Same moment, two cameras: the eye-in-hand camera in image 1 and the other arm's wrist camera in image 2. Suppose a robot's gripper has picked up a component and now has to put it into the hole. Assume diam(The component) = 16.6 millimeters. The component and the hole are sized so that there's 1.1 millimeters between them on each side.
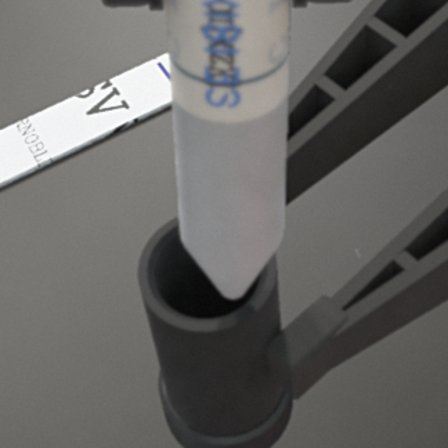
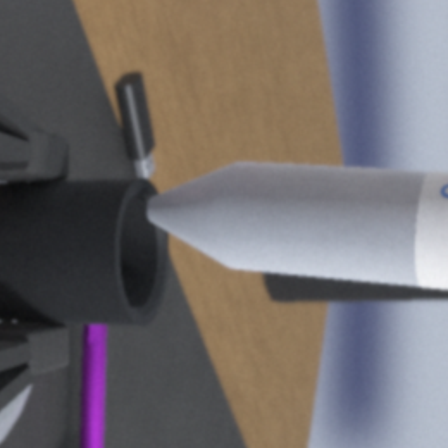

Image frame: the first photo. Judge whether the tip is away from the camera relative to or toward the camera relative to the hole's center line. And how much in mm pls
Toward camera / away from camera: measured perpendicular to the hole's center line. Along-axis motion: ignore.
5.8 mm toward

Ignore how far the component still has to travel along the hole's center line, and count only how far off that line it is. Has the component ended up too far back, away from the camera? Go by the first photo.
No

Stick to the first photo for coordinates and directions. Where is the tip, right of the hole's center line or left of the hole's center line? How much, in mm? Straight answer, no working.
3.9 mm right

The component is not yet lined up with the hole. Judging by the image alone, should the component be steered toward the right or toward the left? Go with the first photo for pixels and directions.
Toward the left

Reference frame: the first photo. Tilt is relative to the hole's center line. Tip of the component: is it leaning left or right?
Left.

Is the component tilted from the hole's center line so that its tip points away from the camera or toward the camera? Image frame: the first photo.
Toward

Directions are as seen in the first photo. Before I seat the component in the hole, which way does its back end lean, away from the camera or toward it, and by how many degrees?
Away from the camera, by 8 degrees.
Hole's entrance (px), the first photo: (207, 267)
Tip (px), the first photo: (232, 288)
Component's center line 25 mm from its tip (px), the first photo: (231, 182)
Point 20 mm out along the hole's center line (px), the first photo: (196, 200)
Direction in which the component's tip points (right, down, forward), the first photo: [0.02, 0.79, 0.61]
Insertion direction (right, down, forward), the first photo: [0.08, 0.69, 0.72]
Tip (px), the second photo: (153, 209)
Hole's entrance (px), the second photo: (144, 251)
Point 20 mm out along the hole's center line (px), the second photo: (263, 251)
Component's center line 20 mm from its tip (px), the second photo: (267, 217)
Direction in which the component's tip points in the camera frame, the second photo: [-0.93, -0.08, 0.36]
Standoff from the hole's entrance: 1.6 mm
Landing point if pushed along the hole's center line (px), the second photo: (144, 209)
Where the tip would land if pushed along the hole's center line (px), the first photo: (233, 293)
